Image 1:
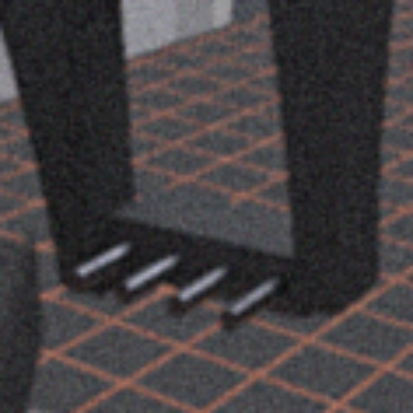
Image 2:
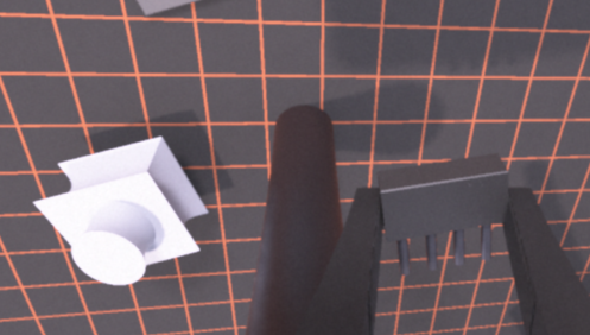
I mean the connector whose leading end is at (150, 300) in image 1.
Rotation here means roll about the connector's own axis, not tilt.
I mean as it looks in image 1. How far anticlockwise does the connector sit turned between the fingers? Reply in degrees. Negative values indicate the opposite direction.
-10
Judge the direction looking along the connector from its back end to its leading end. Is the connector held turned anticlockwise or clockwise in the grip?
anticlockwise
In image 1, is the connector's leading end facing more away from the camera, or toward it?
toward
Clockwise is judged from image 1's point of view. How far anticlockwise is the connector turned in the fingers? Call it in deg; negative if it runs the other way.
-10
